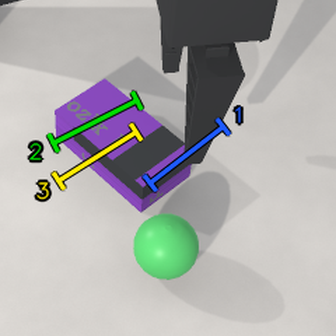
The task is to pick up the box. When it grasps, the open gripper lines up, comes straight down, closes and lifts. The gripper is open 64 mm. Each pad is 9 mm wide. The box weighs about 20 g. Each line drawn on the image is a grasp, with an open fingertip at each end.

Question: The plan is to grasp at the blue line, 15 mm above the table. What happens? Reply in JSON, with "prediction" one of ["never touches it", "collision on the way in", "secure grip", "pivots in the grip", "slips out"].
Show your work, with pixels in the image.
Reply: Open fingertips: (150, 183) and (223, 126)
Way in: a finger hits the box at (155, 178).
Answer: {"prediction": "collision on the way in"}
